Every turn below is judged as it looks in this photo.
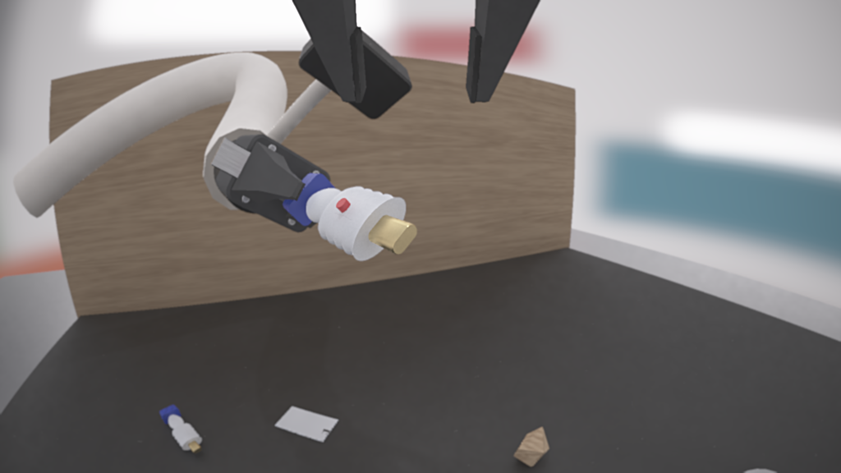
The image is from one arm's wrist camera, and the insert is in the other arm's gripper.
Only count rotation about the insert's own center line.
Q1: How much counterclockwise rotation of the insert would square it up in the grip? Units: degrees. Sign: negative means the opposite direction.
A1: 16
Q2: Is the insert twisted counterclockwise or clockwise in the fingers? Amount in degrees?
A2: Clockwise, 16°
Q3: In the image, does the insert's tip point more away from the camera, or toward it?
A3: Toward
